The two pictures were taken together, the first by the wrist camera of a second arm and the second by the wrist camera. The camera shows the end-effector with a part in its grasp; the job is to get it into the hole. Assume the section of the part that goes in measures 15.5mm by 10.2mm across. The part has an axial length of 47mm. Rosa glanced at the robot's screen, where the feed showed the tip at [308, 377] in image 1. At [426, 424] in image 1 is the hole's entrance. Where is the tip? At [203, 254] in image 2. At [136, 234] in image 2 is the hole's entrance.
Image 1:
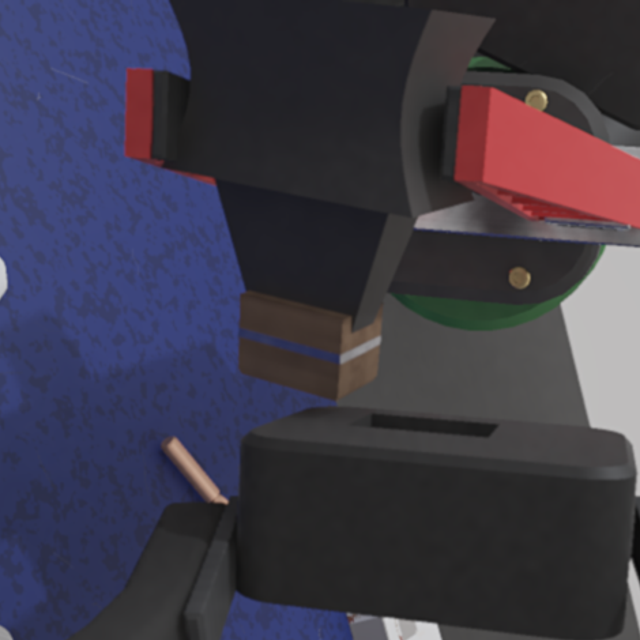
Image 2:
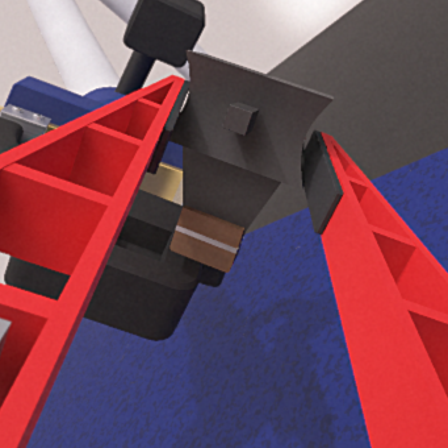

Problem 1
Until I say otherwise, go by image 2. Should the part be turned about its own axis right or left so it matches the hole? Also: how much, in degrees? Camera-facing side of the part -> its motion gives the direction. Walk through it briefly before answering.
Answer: Across its tip, its midline runs from [176, 243] to [231, 265]
Matched to the hole, that would run from [175, 246] to [232, 262]
So it's rolled about 14° left
Answer: Right, 14°
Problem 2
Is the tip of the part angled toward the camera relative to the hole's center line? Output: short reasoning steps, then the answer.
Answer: If it were straight, the part would be seen about 53° from end-on
It's seen about 66° from end-on
Its rear end leans 66 - 53 = 13° away from the camera, so its tip points toward the camera
Answer: Yes
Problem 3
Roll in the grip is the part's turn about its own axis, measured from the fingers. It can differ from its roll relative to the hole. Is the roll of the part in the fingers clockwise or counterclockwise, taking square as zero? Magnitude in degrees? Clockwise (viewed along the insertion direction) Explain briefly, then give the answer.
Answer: Across its tip, its midline runs from [176, 243] to [231, 265]
Square in the fingers, that would run from [175, 246] to [232, 261]
So it's rolled about 15° clockwise
Answer: Clockwise, 15°
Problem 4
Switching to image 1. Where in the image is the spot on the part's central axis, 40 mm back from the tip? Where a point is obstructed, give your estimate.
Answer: [325, 65]
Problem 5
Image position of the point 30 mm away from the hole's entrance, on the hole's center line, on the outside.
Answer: [440, 187]
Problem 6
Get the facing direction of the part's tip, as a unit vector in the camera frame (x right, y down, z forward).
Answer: [-0.10, 0.92, 0.37]
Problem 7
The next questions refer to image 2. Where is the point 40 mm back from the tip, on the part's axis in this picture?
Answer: [253, 102]
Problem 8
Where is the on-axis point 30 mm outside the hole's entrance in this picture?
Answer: [178, 137]
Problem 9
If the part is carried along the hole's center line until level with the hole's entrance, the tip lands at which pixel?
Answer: [197, 267]
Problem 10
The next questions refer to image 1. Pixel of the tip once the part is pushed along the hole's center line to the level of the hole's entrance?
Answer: [306, 410]
